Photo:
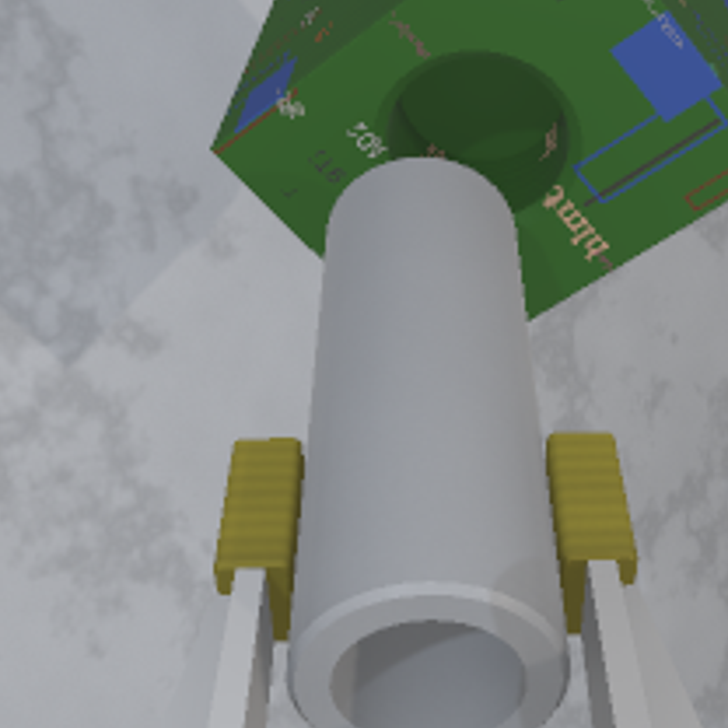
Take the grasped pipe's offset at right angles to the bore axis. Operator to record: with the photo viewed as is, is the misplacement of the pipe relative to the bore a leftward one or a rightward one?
Leftward

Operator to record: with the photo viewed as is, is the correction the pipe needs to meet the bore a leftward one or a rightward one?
Rightward

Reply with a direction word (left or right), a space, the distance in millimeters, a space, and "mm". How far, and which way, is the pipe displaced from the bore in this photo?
left 6.6 mm

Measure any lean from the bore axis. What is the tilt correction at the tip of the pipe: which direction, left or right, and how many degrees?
Right, 4.9°

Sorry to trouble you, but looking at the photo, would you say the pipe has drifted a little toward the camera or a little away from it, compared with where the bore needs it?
away

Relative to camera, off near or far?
Far
